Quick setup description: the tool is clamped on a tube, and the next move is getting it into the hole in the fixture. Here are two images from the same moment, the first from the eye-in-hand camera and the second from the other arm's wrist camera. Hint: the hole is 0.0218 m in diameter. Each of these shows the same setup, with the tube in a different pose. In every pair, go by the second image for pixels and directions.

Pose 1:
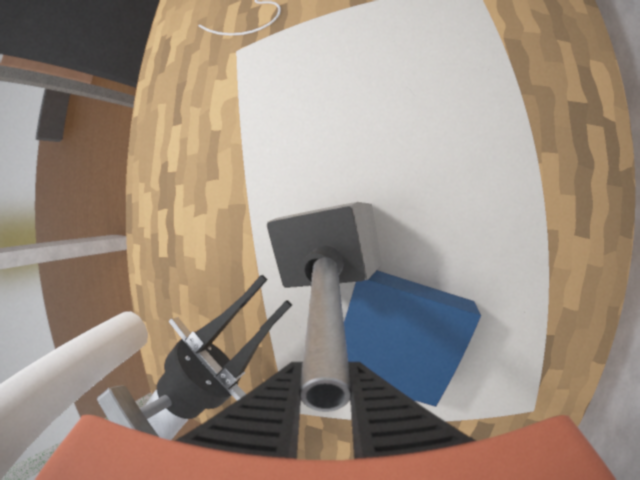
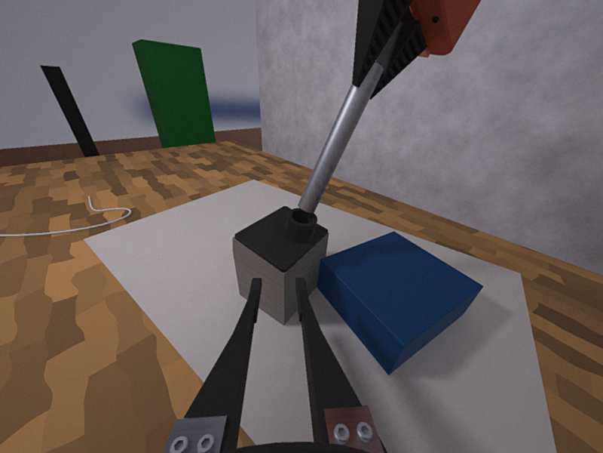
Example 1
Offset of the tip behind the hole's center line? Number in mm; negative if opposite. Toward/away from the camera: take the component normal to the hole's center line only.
9.3

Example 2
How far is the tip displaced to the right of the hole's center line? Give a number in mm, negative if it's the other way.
1.5
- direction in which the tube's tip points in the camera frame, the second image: [-0.40, 0.84, 0.38]

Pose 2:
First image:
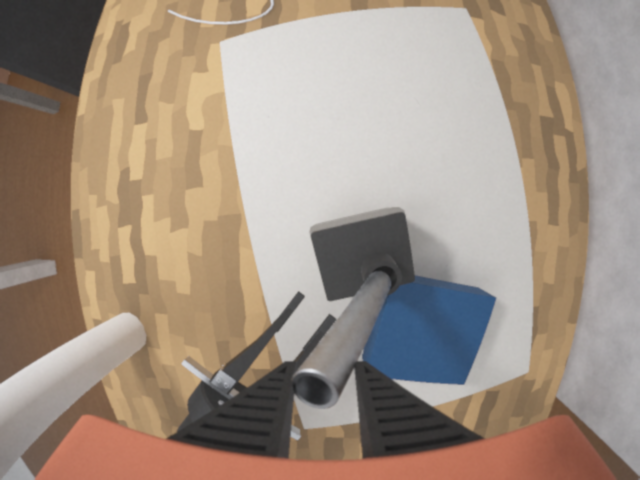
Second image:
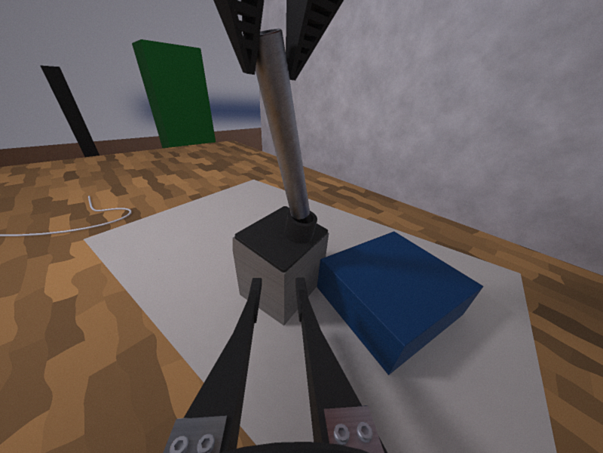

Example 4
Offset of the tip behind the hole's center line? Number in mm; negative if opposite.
-3.6

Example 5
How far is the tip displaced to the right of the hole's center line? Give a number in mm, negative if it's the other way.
-3.0
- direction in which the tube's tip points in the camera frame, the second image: [0.14, 0.67, 0.73]

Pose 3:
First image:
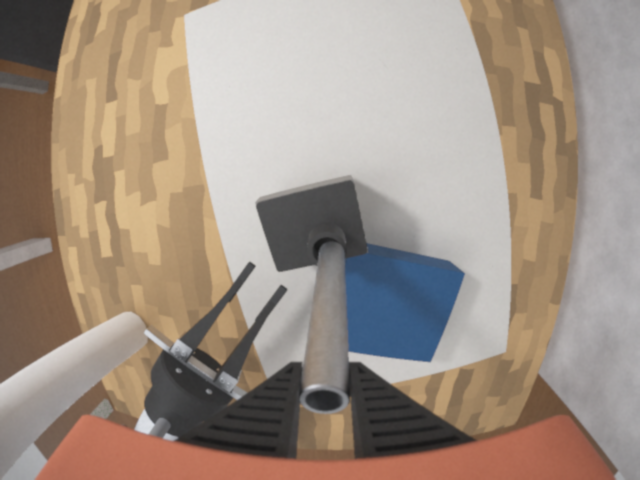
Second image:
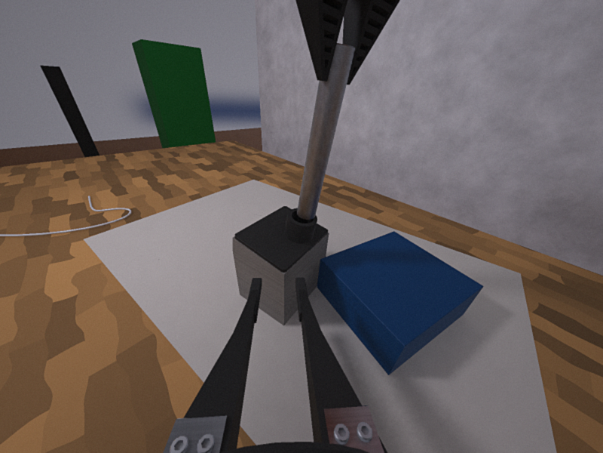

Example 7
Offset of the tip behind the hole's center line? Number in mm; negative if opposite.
2.3

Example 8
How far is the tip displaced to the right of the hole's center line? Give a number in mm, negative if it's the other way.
2.7
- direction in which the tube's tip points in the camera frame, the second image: [-0.15, 0.76, 0.63]
